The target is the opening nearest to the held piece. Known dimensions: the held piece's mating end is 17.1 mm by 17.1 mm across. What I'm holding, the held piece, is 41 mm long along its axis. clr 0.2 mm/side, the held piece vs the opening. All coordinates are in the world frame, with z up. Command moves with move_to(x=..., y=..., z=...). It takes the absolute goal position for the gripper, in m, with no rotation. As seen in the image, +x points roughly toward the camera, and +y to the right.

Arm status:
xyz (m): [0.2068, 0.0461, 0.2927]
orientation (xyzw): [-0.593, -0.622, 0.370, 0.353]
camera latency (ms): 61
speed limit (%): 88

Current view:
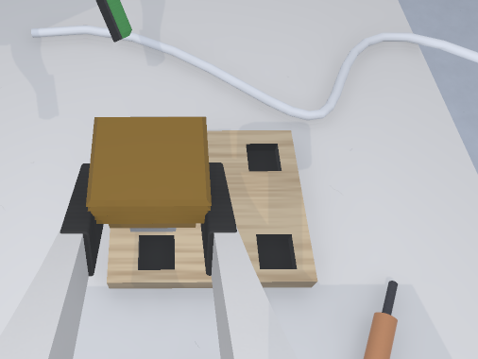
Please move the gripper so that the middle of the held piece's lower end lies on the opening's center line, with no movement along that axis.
move_to(x=0.2068, y=0.0461, z=0.2927)
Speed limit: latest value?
88%
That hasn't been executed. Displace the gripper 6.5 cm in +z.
move_to(x=0.2068, y=0.0461, z=0.3577)
